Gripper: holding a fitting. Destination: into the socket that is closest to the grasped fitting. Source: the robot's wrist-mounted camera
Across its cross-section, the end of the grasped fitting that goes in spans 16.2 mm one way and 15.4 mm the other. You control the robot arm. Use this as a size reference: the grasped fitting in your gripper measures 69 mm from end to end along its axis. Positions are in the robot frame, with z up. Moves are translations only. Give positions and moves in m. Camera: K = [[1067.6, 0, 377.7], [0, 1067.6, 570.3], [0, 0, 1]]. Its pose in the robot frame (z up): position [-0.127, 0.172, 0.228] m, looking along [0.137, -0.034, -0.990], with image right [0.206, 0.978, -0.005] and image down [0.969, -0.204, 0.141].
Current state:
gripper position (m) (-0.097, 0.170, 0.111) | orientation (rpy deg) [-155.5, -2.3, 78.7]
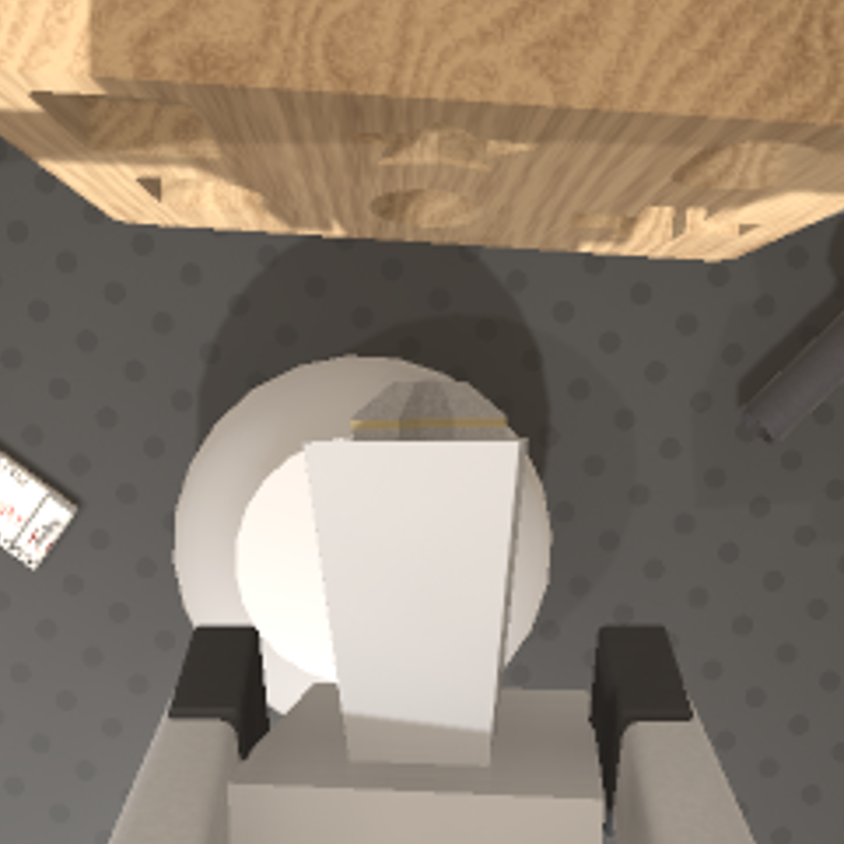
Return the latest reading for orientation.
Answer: [-155.5, -2.3, 78.7]
